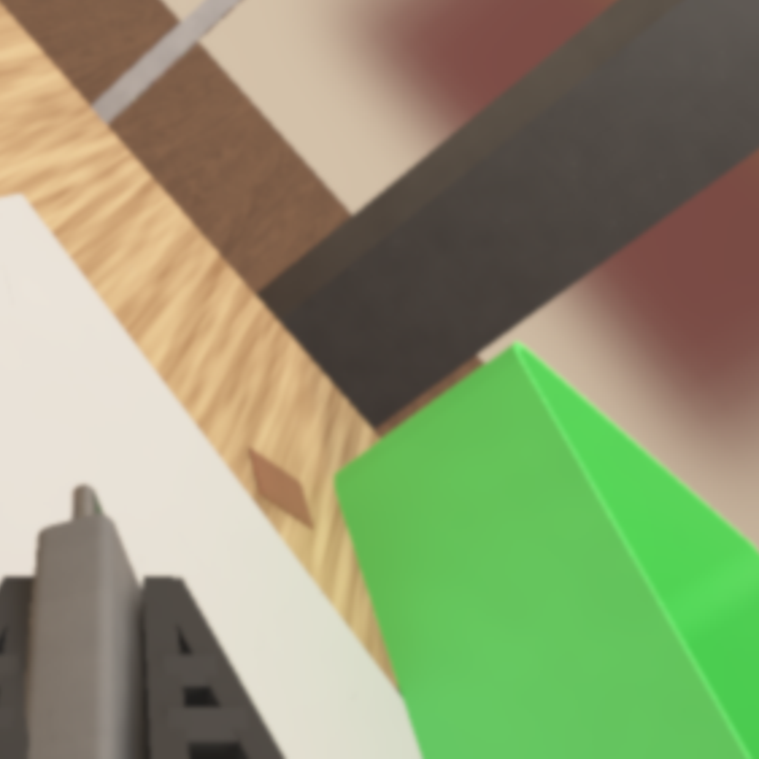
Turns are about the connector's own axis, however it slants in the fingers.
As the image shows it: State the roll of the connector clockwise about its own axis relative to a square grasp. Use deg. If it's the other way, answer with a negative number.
-17.8
